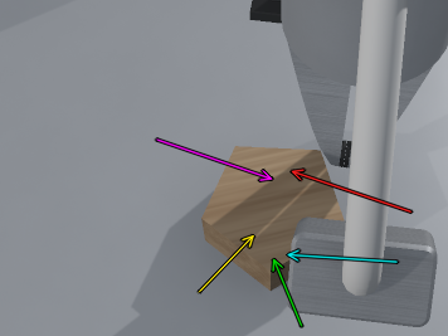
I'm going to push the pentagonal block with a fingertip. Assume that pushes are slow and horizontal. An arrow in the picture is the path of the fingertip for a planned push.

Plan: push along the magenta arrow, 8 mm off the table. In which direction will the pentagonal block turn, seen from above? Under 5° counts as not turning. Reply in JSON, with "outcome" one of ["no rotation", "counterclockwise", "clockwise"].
{"outcome": "clockwise"}
